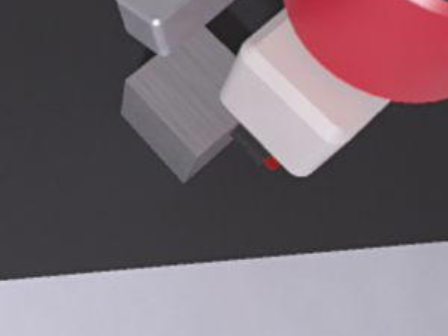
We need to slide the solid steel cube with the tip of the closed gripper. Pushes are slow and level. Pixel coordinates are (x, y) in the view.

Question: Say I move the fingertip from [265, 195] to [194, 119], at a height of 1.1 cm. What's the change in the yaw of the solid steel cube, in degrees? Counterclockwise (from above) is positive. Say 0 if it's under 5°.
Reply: 0
